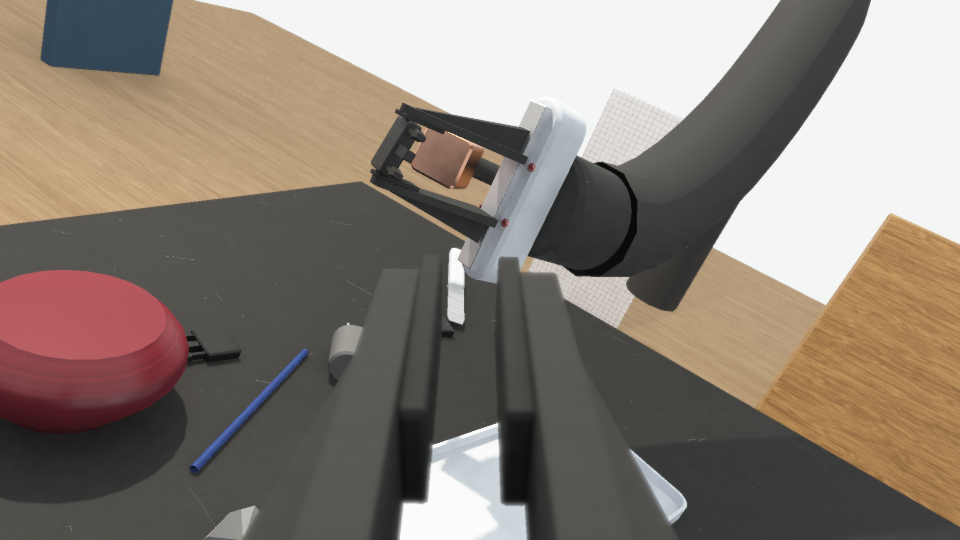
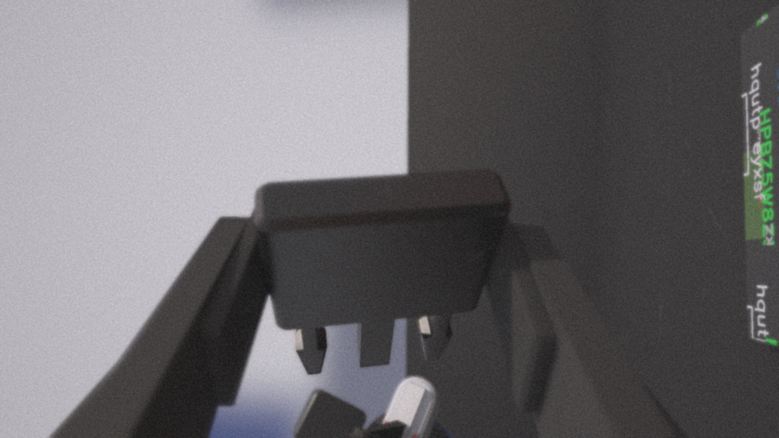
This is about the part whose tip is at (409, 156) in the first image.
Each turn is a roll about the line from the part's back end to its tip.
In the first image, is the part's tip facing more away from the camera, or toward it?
toward

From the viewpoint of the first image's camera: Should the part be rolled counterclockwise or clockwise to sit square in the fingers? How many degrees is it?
9° counterclockwise
